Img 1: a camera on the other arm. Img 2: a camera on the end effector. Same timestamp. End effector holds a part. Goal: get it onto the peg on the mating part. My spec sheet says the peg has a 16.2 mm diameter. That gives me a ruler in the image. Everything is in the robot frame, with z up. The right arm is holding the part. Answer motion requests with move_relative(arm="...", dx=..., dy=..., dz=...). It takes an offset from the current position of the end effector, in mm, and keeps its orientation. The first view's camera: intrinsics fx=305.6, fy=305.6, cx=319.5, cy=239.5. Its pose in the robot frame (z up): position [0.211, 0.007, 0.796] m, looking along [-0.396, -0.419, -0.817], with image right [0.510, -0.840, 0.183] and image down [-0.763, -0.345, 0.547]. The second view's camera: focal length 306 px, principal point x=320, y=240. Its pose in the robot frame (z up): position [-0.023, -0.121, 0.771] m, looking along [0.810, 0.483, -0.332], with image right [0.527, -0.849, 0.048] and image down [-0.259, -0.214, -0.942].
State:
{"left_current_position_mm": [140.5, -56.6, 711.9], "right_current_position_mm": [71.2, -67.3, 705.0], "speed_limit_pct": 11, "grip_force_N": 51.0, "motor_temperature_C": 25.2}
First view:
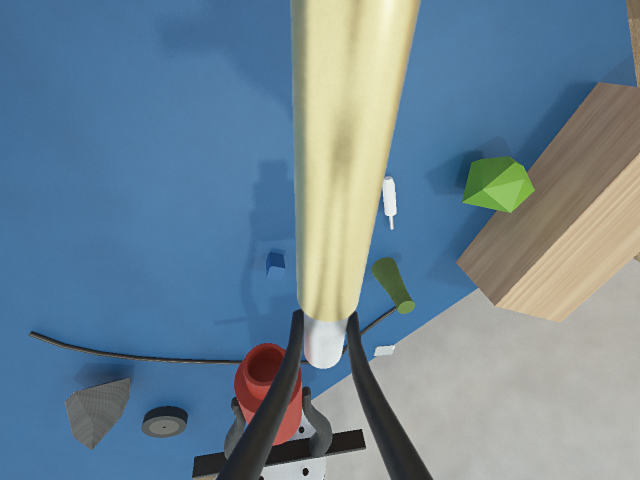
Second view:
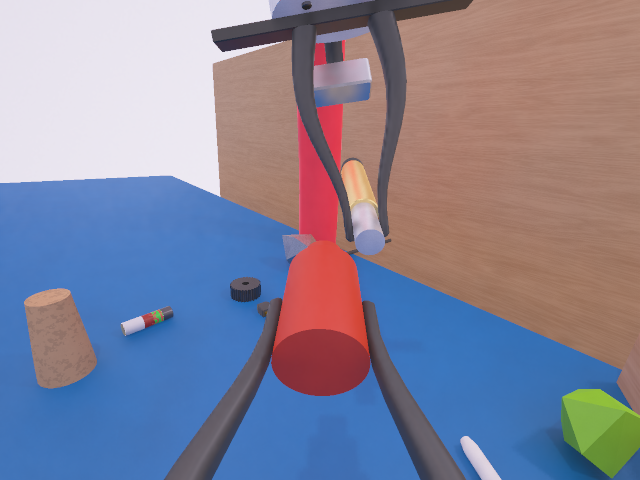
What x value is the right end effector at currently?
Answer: 71.2 mm
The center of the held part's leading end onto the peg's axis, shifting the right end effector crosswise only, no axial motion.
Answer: move_relative(arm="right", dx=12.3, dy=-21.7, dz=3.5)
